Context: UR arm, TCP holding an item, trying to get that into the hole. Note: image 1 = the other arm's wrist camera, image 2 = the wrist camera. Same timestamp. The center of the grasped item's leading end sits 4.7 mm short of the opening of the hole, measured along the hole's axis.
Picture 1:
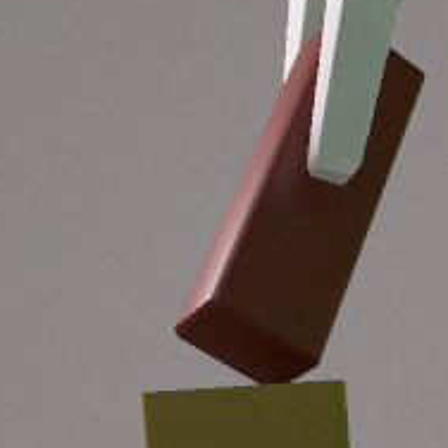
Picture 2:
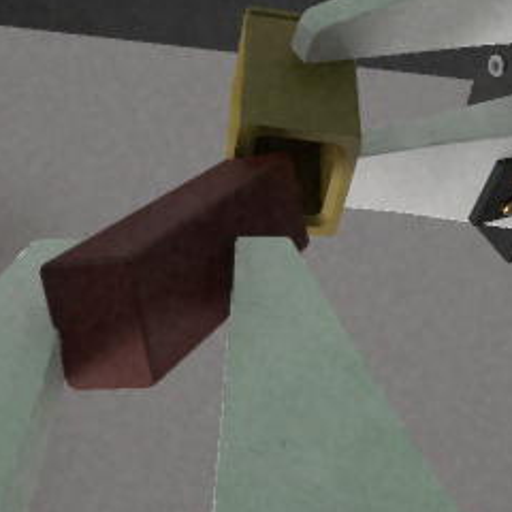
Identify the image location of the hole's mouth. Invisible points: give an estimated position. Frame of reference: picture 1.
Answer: (247, 389)
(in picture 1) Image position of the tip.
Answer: (244, 350)
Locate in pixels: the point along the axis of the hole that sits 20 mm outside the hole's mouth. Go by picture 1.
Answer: (235, 211)
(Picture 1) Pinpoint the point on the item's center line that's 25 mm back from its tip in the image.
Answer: (311, 187)
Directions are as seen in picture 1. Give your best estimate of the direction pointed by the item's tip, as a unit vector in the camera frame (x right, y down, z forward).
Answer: [-0.27, 0.84, -0.47]
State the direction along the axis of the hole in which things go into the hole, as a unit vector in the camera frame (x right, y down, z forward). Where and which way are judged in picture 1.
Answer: [0.07, 1.00, -0.01]
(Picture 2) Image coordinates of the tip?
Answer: (265, 203)
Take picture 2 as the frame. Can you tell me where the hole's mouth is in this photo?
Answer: (289, 182)
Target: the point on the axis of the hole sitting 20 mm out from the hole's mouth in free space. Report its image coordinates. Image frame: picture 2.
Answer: (289, 284)
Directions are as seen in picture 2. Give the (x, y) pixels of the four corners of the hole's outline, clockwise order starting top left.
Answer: (256, 139), (340, 150), (320, 222), (241, 213)
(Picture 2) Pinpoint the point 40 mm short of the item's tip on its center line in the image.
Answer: (129, 301)
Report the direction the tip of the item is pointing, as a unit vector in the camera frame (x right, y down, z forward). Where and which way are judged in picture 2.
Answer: [0.34, -0.21, 0.92]
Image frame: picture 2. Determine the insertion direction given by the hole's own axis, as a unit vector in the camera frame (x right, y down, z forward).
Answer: [-0.02, -0.65, 0.76]
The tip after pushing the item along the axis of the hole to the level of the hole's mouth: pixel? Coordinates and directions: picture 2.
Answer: (266, 180)
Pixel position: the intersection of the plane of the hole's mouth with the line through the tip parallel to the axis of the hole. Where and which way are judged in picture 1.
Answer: (247, 391)
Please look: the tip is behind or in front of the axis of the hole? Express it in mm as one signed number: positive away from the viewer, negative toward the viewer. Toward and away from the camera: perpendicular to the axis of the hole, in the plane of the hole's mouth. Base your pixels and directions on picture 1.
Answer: 4
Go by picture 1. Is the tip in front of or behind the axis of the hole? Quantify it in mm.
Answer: behind, 4 mm
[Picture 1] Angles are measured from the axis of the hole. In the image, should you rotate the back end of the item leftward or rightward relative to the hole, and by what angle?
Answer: Leftward, 23°
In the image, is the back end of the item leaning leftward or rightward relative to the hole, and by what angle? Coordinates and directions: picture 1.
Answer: Rightward, 23°
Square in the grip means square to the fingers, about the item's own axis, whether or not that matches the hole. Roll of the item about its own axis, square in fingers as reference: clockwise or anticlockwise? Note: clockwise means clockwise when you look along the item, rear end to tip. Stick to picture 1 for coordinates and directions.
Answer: anticlockwise
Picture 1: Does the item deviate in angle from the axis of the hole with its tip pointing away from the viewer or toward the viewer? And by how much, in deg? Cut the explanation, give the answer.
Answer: toward, 27°
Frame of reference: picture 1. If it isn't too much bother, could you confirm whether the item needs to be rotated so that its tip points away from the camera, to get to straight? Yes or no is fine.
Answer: Yes
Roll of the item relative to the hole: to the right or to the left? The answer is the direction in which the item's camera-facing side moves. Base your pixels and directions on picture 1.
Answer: right
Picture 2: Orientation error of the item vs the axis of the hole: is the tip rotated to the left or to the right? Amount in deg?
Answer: right, 22°
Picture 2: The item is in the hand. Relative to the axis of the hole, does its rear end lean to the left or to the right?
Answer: left
